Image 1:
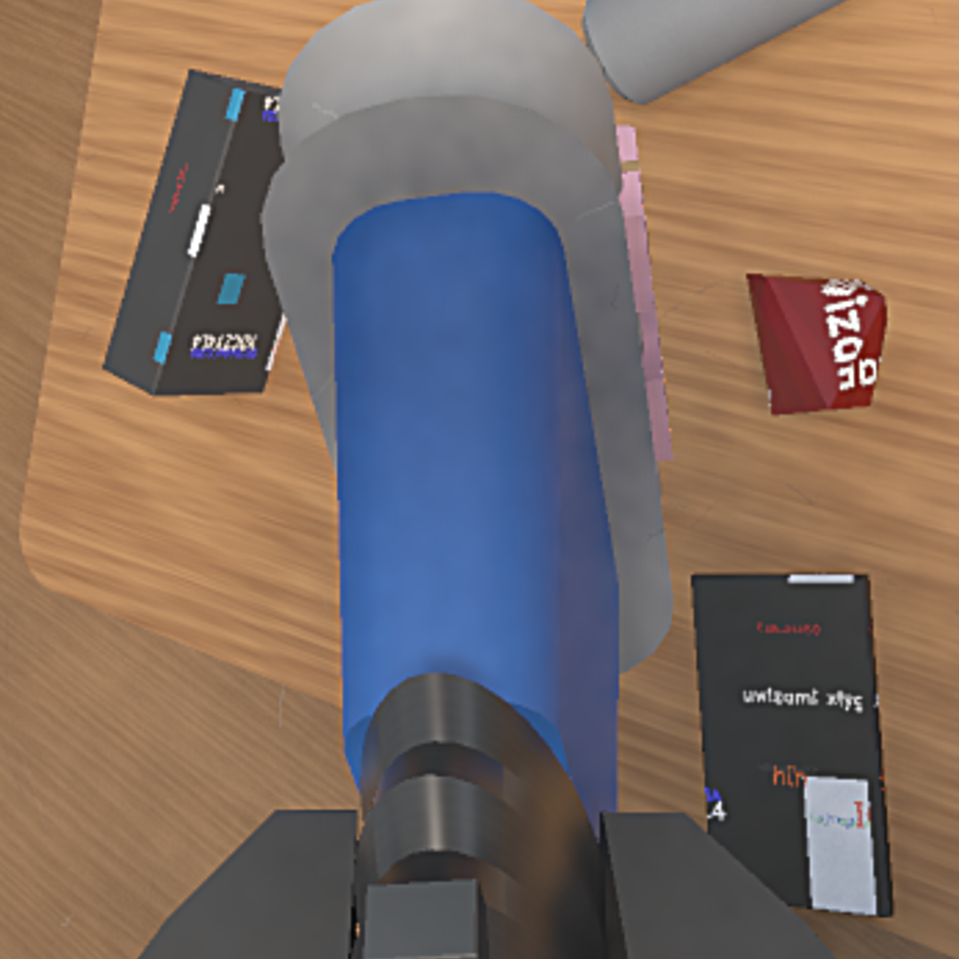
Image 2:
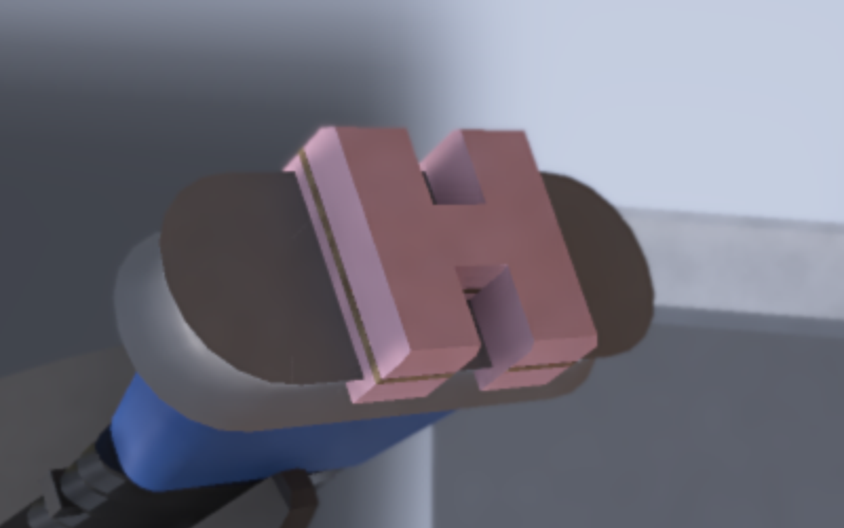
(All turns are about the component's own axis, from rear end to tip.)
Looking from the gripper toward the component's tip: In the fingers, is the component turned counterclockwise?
Yes
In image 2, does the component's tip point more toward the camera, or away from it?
Toward
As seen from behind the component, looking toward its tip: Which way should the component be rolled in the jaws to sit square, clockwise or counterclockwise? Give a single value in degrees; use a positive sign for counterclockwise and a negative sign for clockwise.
-11
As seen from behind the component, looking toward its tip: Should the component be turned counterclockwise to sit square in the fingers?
No
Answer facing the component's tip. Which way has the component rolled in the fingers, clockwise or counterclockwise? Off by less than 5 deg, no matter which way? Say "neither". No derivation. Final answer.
Clockwise
